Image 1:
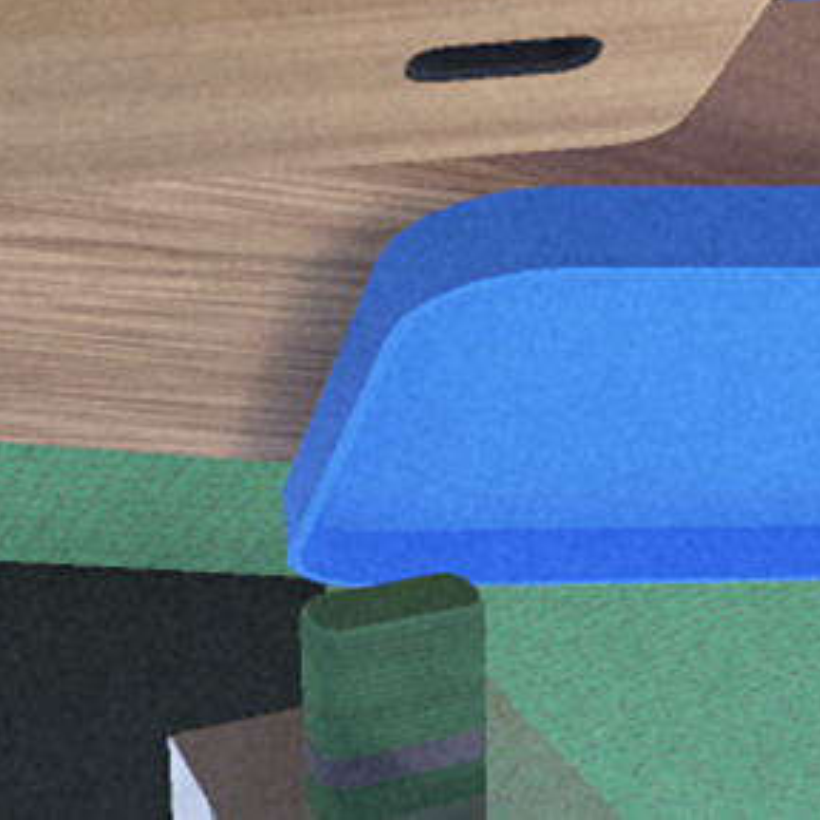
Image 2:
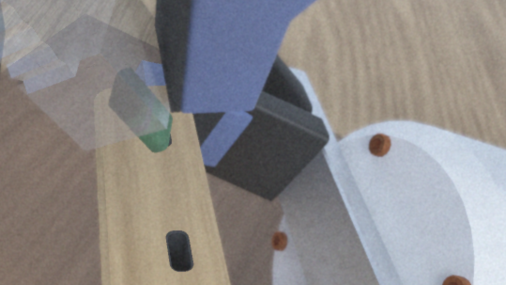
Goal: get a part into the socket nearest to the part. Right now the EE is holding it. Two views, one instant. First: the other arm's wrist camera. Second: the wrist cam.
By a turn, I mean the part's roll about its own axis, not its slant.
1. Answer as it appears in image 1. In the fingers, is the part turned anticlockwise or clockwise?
anticlockwise
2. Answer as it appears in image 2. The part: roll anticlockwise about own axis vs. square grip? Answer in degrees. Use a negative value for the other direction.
-17.2
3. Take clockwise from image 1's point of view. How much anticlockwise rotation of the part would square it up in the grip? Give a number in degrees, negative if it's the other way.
-17.2
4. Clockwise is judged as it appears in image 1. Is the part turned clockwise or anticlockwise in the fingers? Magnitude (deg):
anticlockwise, 17.2°
